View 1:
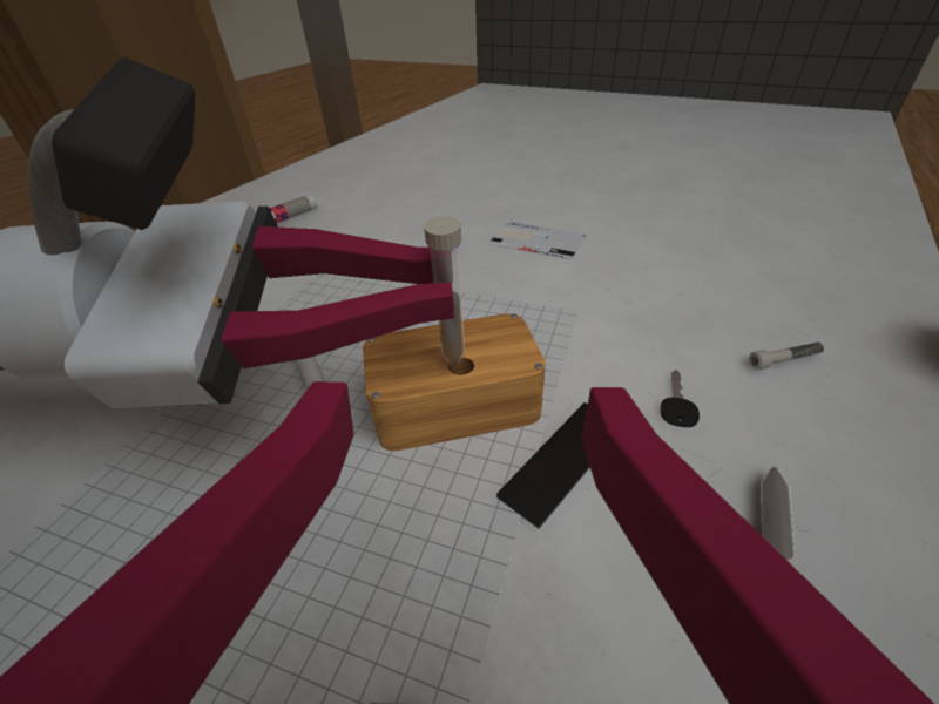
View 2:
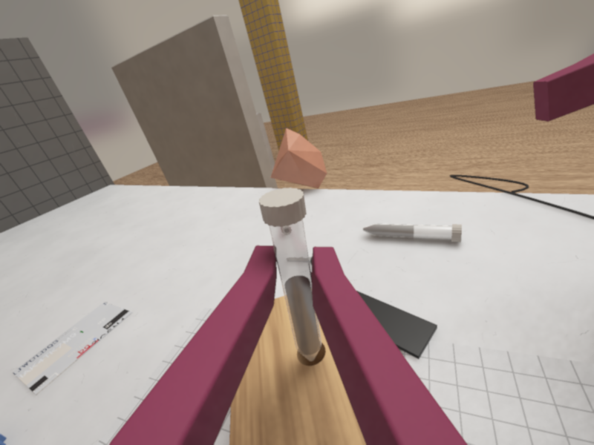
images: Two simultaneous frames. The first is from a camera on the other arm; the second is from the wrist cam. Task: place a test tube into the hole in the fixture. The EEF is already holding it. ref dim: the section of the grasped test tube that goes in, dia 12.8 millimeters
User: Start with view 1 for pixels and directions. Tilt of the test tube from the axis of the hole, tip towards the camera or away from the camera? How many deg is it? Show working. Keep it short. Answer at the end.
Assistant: If it were straight, the test tube would be seen about 48° from end-on
It's seen about 43° from end-on
Its back end leans 48 - 43 = 5° towards the camera, so its tip points away from the camera
Answer: 5° away
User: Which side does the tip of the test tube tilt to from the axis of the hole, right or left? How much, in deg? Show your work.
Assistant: Tip at [454, 365]
50 mm back along its center line: [448, 296]
If it were straight, that would be at [448, 291]
The difference has a component of 0.0 px right
At about 2.02 px/mm, that's 0.0 / 2.02 = 0.0 mm
Its back end leans asin(0.0 / 50) = 0° that way
Answer: 0°
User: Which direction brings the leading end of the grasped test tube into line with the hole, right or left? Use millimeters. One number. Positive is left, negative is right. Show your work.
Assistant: Tip at [454, 365], hole at [461, 366]
Gap along the axis ≈ 0.3 mm
Pushed straight in, it lands at [454, 366]
Its miss has a component of 6.6 px left
Scale that way ≈ 1.76 px/mm
Offset = 6.6 / 1.76 = 3.8 mm
Answer: -3.8
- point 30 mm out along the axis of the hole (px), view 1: [458, 323]
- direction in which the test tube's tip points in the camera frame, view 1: [0.04, 0.70, 0.71]
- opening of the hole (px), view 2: [311, 352]
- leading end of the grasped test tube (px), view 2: [311, 358]
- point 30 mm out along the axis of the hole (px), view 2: [297, 311]
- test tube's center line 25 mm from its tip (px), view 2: [304, 324]
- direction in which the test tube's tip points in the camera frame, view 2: [0.15, 0.86, 0.49]
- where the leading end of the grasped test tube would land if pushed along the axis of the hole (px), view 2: [311, 358]
